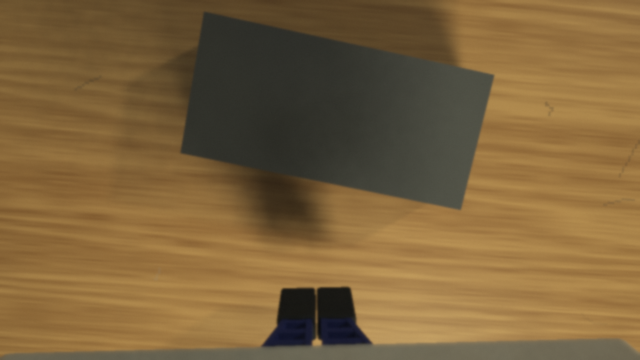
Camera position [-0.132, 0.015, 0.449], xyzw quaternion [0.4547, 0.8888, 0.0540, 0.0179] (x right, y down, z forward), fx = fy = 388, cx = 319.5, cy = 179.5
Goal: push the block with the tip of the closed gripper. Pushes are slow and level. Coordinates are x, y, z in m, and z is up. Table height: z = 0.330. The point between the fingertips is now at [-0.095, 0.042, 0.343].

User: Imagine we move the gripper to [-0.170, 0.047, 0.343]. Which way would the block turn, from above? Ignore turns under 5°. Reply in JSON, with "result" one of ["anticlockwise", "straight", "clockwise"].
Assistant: {"result": "anticlockwise"}

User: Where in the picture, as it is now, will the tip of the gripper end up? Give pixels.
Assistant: [491, 93]

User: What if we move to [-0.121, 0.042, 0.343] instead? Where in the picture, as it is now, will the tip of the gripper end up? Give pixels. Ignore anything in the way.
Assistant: [369, 226]

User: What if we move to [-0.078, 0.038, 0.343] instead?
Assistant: [269, 337]
